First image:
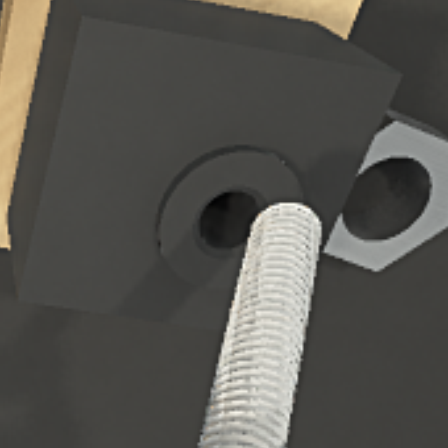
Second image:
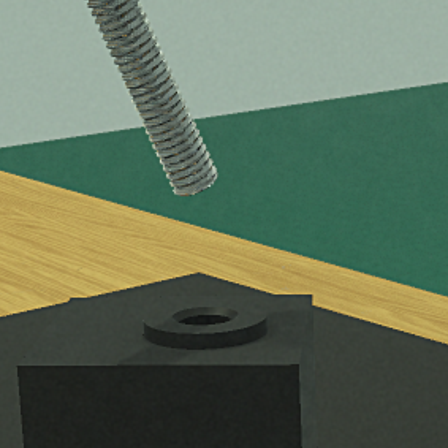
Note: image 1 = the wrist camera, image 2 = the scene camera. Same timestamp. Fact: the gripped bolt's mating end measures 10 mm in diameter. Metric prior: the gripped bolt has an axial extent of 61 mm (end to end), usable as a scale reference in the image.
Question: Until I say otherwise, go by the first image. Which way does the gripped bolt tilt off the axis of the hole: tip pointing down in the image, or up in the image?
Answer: up
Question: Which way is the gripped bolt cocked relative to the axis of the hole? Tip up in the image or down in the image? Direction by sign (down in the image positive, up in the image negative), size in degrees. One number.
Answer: -13
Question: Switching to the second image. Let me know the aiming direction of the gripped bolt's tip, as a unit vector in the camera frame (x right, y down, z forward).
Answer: [0.41, 0.81, 0.41]
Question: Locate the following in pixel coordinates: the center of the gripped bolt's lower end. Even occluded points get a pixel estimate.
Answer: (196, 184)
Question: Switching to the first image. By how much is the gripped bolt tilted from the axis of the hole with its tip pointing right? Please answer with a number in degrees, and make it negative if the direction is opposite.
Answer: 20
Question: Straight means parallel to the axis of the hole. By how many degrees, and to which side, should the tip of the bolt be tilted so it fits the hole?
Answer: 20° to the left
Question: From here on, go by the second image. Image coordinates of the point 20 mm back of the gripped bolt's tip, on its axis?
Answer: (158, 100)
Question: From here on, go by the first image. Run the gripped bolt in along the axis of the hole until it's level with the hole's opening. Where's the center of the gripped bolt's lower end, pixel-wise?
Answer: (241, 171)
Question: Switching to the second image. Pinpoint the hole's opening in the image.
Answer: (205, 315)
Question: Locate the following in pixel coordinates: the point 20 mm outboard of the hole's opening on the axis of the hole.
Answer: (200, 219)
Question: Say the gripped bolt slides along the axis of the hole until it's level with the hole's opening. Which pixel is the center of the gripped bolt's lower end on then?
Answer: (202, 303)
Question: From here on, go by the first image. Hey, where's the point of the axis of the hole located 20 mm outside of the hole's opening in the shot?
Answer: (262, 271)
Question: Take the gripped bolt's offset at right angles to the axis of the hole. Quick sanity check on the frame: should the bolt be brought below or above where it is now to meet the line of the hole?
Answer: Below
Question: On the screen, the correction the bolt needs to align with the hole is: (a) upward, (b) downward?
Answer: (b) downward
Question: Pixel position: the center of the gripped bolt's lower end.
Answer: (286, 230)
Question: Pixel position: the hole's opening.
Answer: (231, 223)
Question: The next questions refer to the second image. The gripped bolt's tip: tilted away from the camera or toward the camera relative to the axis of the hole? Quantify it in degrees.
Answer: away, 15 deg
